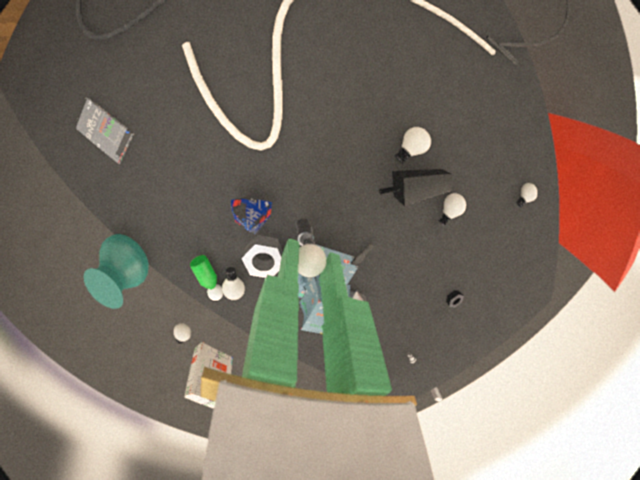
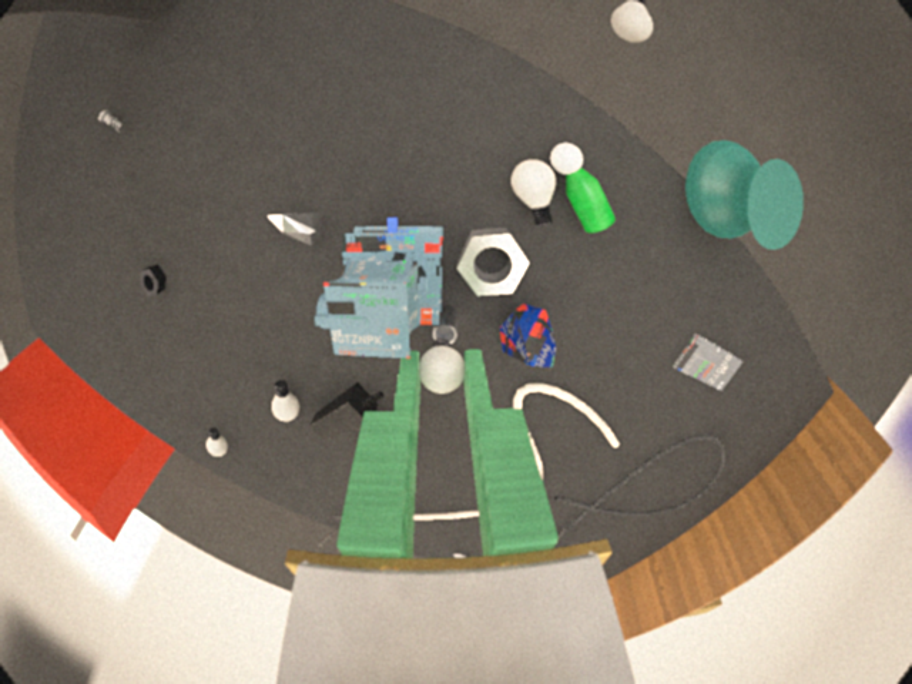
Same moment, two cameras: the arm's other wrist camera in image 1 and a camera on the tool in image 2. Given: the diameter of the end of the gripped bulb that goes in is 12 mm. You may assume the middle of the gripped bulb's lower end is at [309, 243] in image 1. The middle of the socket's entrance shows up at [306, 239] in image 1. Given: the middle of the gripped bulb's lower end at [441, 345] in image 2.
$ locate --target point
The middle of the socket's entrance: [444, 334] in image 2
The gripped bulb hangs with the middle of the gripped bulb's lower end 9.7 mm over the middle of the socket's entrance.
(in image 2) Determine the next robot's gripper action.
Swing the gripped bulb's rear end 4.6° left, pivoting on its leading end. Move the gripped bulb 1.3 mm right and 2.3 mm towards the camera. Then guide it straight in.

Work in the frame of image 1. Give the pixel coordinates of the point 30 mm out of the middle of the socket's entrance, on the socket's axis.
[309, 257]

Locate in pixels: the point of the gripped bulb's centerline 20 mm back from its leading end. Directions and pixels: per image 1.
[309, 255]

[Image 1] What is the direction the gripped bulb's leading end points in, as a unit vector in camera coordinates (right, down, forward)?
[-0.05, -0.50, 0.87]

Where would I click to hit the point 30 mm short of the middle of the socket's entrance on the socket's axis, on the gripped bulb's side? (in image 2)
[441, 360]

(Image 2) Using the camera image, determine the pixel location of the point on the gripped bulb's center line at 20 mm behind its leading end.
[441, 362]

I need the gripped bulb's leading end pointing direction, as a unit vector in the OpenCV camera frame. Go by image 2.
[-0.05, -0.50, 0.87]

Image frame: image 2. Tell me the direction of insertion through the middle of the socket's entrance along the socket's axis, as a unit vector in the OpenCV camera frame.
[0.04, -0.51, 0.86]

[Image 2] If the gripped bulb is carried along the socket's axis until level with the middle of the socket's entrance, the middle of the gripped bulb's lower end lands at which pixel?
[442, 337]

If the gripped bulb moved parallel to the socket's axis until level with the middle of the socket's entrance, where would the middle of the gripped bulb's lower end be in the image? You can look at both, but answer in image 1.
[308, 237]

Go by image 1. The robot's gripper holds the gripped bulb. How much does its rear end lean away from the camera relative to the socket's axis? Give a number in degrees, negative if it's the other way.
-1.7
